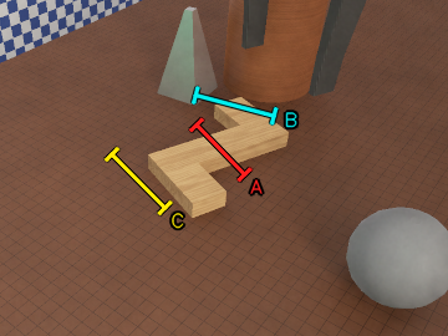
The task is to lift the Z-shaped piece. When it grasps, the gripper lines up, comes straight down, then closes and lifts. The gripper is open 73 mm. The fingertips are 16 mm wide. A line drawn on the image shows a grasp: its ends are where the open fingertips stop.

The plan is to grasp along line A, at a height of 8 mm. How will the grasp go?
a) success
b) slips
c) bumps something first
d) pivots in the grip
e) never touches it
a
